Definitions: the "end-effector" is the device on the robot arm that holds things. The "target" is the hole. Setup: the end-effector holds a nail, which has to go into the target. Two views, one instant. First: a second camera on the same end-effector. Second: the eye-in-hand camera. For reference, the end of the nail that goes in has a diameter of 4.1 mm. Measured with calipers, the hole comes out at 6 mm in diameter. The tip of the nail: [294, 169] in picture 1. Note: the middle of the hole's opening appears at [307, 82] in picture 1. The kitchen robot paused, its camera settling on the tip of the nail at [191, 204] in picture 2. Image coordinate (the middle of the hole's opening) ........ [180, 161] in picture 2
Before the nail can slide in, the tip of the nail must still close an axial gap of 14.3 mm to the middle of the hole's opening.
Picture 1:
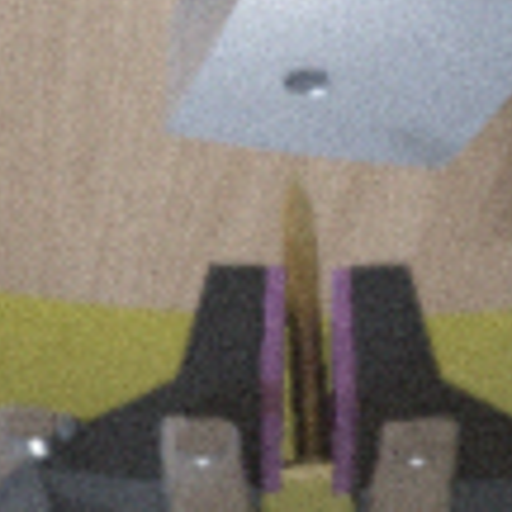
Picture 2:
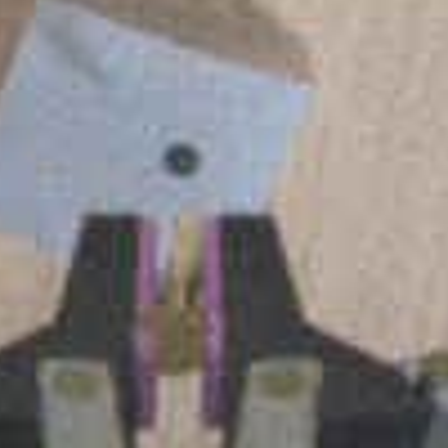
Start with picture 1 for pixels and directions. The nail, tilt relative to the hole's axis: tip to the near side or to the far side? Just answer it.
near side
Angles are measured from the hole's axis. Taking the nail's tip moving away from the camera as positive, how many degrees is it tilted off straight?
-4°
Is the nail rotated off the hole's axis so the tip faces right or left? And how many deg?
0 degrees
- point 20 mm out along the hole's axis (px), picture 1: [317, 209]
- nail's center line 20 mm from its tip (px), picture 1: [303, 313]
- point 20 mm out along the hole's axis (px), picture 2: [170, 218]
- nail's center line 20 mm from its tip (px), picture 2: [183, 264]
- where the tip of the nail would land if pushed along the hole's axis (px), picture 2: [197, 164]
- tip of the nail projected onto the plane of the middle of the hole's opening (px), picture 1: [289, 81]
